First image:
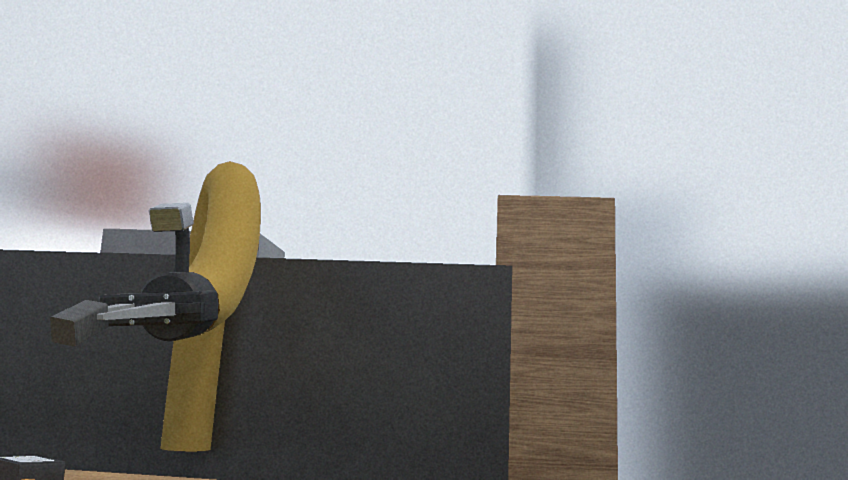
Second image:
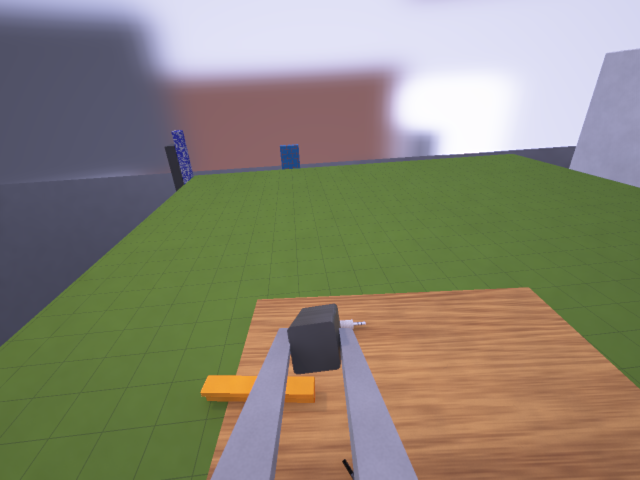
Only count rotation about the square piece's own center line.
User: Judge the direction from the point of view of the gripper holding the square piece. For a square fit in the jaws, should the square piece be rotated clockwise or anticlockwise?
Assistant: Clockwise
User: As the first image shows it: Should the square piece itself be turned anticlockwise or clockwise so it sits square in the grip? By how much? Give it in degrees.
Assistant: Anticlockwise, 10°
